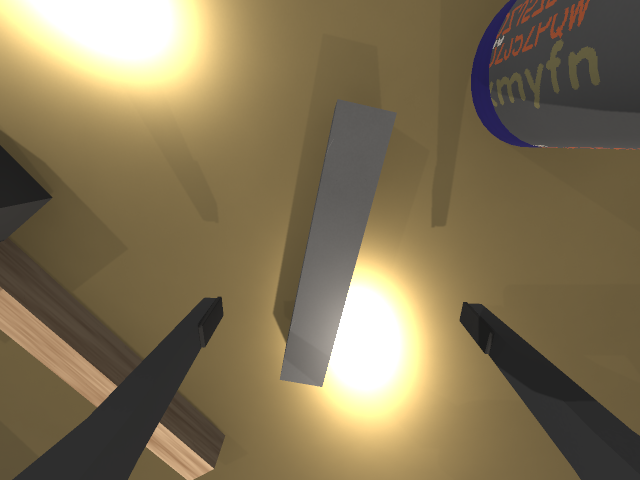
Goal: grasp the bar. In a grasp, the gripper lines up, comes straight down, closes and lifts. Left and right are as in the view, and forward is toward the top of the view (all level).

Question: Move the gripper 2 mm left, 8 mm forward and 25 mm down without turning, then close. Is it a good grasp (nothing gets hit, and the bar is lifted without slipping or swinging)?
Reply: Yes

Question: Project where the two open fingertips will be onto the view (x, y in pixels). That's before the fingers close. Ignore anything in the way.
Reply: (233, 266) and (437, 270)

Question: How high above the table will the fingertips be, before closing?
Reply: 12 mm

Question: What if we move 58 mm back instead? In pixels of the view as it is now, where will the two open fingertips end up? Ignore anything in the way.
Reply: (235, 404) and (442, 409)
